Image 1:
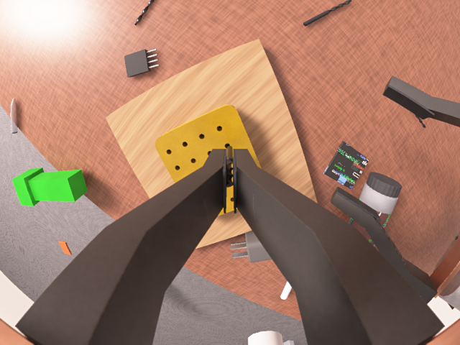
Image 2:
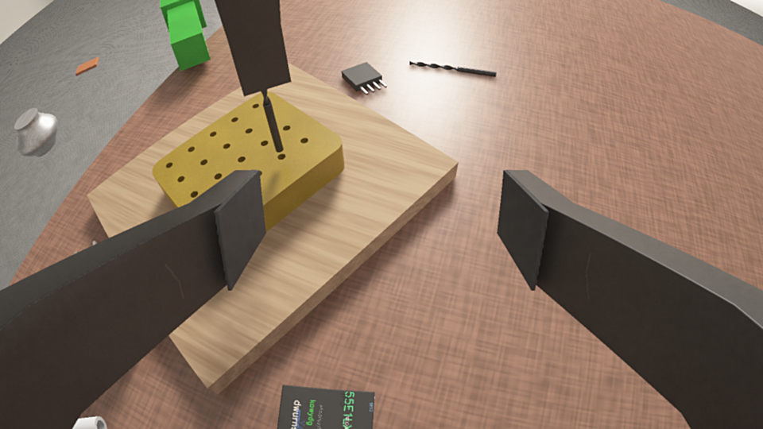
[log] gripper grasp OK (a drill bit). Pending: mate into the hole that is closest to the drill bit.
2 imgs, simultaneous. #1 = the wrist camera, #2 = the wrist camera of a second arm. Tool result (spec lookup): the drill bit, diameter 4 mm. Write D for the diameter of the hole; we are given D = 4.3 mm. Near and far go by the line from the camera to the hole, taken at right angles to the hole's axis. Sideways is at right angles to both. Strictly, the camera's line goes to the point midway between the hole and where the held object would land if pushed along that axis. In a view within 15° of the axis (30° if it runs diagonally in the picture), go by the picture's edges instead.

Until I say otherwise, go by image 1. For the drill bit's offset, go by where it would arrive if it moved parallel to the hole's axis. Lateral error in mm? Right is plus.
2 mm
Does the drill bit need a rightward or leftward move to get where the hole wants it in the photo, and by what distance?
Leftward, 2 mm
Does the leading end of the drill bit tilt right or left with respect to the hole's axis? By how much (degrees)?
0°
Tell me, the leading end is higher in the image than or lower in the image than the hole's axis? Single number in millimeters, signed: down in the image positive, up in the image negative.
0
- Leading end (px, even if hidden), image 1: (229, 148)
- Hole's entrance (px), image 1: (227, 145)
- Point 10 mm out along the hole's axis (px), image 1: (227, 149)
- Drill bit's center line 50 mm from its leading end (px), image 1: (229, 172)
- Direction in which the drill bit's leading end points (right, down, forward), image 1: [0.00, -0.37, 0.93]
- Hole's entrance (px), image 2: (281, 156)
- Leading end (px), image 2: (279, 150)
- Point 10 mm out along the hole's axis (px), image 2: (277, 142)
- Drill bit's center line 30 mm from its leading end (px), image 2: (266, 102)
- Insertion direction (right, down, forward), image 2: [0.02, 0.58, 0.81]
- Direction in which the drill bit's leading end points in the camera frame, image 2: [0.02, 0.58, 0.81]
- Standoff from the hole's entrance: 7 mm
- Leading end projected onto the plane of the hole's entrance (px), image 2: (282, 159)
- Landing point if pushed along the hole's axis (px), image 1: (229, 146)
